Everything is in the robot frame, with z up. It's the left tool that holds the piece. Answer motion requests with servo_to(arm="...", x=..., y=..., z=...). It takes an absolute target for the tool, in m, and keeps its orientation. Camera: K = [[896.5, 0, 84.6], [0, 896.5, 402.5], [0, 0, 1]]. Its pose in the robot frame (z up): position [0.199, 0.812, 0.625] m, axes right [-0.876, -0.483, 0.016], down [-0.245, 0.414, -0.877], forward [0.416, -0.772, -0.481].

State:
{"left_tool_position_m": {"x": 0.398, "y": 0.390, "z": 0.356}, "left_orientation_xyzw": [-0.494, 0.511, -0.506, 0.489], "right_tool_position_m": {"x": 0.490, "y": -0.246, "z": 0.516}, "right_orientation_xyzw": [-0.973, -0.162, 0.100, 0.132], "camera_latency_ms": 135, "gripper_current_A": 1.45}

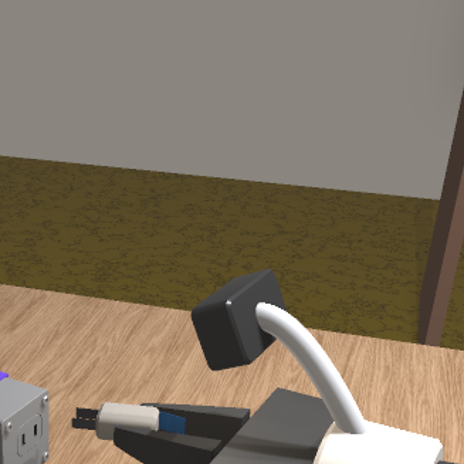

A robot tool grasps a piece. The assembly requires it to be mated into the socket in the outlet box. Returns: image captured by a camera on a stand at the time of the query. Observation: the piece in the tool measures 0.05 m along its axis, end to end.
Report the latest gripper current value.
1.45 A

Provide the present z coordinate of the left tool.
0.356 m

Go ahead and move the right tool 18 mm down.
servo_to(arm="right", x=0.490, y=-0.246, z=0.498)
